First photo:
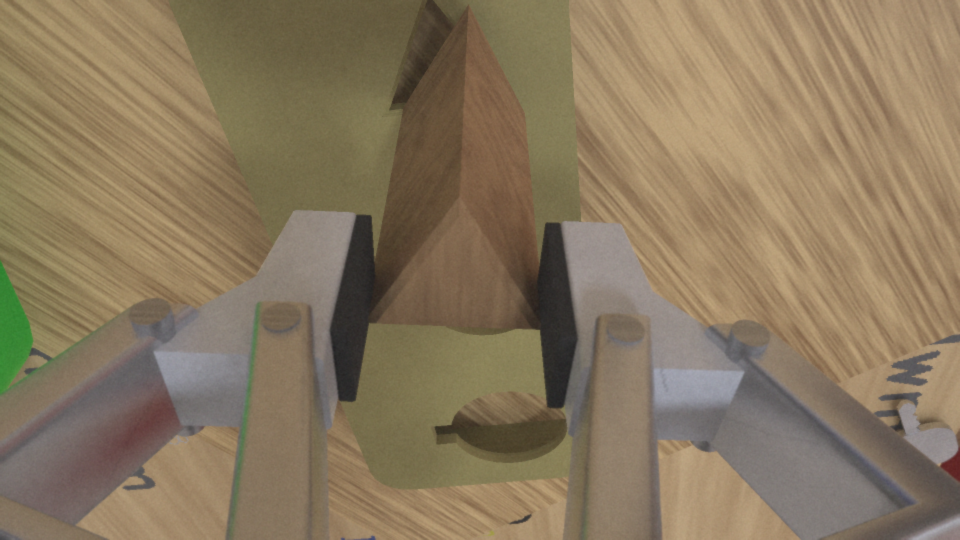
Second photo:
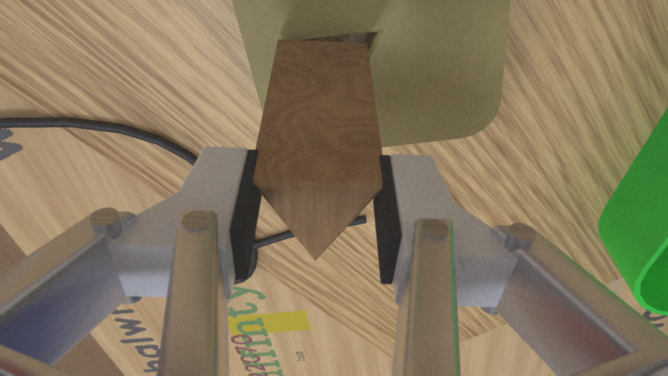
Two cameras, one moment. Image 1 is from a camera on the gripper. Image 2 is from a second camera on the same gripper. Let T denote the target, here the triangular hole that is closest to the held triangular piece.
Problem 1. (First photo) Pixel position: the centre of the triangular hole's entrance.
(442, 71)
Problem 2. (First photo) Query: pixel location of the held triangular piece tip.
(465, 74)
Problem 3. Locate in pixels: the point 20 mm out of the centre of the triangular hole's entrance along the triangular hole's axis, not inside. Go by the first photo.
(438, 114)
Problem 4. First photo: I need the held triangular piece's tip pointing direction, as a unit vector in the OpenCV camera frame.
[0.00, -0.66, 0.76]
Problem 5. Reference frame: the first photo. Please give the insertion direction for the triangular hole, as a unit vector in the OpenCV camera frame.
[0.00, -0.65, 0.76]
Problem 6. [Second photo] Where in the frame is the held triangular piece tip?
(321, 63)
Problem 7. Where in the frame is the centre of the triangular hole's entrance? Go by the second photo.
(337, 62)
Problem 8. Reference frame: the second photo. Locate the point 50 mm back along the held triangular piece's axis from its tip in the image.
(318, 155)
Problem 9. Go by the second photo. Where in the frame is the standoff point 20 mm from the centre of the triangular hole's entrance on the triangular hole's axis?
(338, 93)
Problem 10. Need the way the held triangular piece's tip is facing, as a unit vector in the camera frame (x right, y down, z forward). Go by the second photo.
[-0.01, -0.65, 0.76]
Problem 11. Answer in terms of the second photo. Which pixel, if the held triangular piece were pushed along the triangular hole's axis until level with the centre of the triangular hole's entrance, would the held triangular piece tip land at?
(321, 61)
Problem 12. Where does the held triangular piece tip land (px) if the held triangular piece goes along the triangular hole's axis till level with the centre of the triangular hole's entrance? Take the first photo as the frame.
(465, 72)
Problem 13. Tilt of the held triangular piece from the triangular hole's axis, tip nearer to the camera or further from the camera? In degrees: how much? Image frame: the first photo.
0°
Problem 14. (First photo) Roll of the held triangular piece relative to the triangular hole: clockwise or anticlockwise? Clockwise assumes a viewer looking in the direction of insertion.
Clockwise
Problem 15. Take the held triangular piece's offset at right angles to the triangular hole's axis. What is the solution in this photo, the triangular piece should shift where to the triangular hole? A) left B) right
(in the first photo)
A
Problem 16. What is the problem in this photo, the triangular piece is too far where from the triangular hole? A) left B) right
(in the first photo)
B
